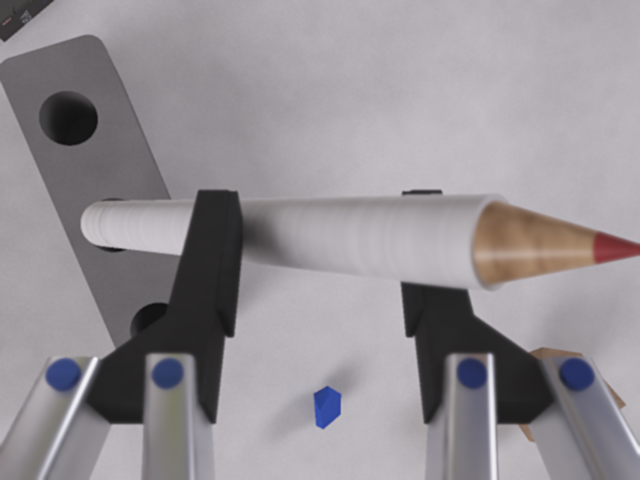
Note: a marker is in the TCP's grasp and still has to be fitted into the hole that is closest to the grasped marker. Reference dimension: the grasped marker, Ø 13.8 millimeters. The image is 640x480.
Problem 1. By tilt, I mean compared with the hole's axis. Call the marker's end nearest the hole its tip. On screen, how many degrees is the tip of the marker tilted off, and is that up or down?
3°, up
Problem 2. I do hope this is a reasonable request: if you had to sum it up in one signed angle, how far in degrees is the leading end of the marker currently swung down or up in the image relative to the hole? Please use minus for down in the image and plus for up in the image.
+3°
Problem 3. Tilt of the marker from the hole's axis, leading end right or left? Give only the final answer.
left
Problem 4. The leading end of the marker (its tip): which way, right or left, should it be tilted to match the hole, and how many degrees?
Right, 33°
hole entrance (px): [114, 225]
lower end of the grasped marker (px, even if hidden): [102, 223]
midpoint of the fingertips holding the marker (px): [320, 208]
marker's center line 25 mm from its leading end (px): [139, 225]
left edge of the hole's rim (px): [84, 224]
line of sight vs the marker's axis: 23°
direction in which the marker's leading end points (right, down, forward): [-0.70, -0.04, 0.71]
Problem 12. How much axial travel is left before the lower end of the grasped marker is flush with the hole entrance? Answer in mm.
Hard to tell when looking along the axis: about 5 to 26 mm. A look from the side would settle it.
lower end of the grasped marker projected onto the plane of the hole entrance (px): [111, 226]
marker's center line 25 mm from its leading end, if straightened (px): [84, 218]
